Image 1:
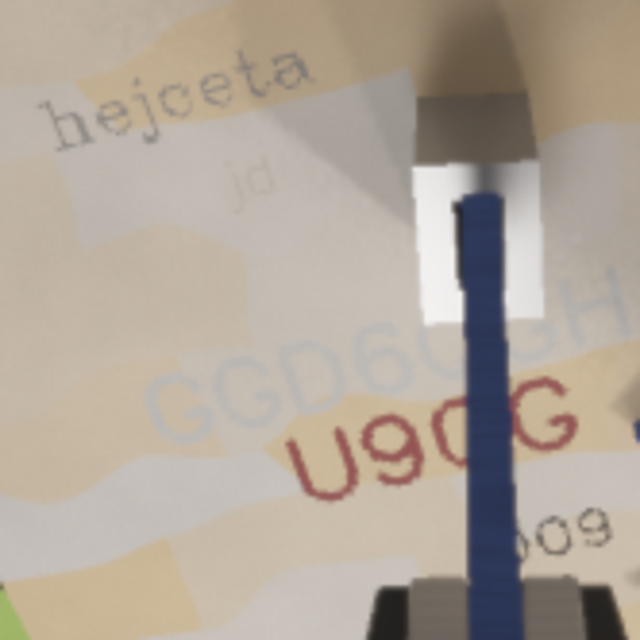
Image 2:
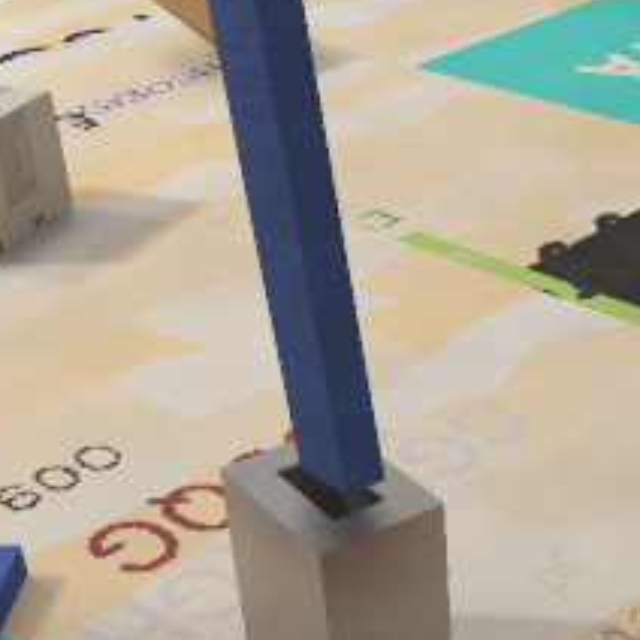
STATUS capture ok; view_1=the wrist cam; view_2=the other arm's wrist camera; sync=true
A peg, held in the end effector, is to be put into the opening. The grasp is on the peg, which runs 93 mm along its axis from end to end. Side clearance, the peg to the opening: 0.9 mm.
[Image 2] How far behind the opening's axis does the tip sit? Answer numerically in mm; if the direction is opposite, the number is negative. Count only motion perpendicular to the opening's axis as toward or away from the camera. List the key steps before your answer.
Image 2: tip at [341, 473], opening at [329, 485]
Image 1: tip at [480, 229], opening at [480, 244]
Let g be the gap along the axis, d the offset away from image 2's camera, and s the offset to the right in image 2
s ≈ 1.8 mm
In image 2 it looks 1.3 mm out along the axis: 0.85 g + 0.53 d = 1.3
In image 1 it looks -2.2 mm out along the axis: 0.41 g + 0.8 d - 0.43 s = -2.2
Solving: g = 3.9 mm, d = -3.8 mm
Answer: -3.8

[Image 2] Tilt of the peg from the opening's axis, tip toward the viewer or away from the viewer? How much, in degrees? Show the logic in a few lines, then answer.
If it were straight, the peg would be seen about 58° from end-on
It's seen about 68° from end-on
Its back end leans 68 - 58 = 10° away from the viewer, so its tip points toward the viewer
Answer: 10° toward

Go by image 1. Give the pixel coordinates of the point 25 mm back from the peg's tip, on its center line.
[484, 330]

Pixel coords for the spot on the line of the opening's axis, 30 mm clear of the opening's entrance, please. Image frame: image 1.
[484, 333]

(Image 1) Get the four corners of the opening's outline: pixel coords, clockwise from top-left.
[453, 200], [502, 198], [506, 286], [458, 289]

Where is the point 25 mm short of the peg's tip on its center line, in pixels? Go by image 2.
[307, 288]

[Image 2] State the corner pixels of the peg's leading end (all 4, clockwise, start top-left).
[299, 467], [337, 454], [385, 480], [346, 494]

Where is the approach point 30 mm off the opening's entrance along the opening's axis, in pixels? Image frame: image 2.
[307, 278]

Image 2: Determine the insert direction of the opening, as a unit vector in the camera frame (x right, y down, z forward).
[0.03, 0.81, 0.59]

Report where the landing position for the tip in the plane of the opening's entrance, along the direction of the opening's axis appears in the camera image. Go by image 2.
[344, 499]

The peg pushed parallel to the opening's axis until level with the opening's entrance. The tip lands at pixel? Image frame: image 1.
[480, 219]
